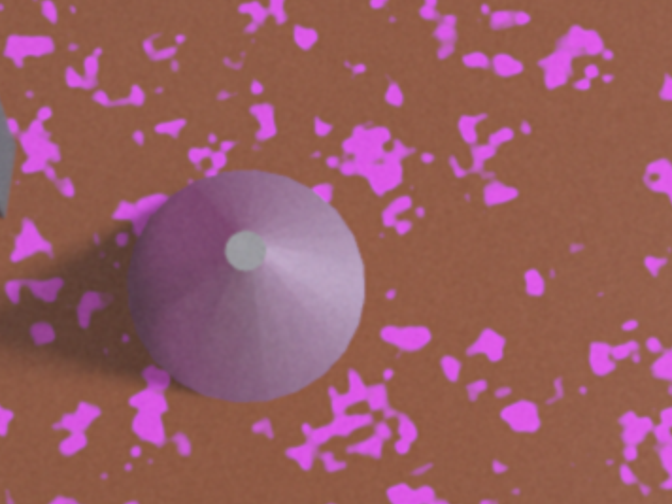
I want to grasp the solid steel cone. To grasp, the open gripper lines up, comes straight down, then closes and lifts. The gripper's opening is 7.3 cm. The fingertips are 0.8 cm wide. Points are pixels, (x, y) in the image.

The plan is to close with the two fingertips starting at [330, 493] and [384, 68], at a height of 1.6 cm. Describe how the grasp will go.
The fingers miss it, and close on air.
